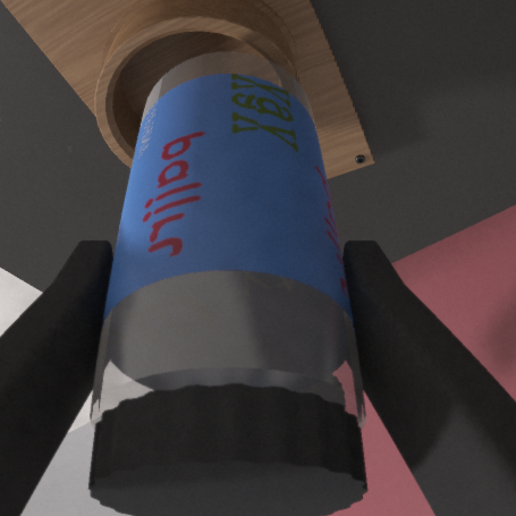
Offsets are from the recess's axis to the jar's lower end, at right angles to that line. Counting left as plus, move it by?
9.5 mm
